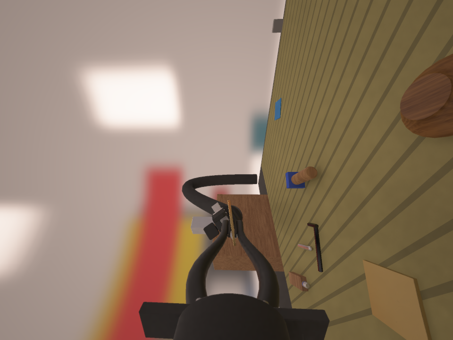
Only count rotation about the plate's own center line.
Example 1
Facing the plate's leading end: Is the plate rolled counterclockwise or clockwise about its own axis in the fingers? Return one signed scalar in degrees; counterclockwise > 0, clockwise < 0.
-8
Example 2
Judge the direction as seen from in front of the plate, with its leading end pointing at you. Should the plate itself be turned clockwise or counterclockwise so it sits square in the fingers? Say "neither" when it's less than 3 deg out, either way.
counterclockwise
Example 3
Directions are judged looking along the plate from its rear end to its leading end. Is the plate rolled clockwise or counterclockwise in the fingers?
counterclockwise
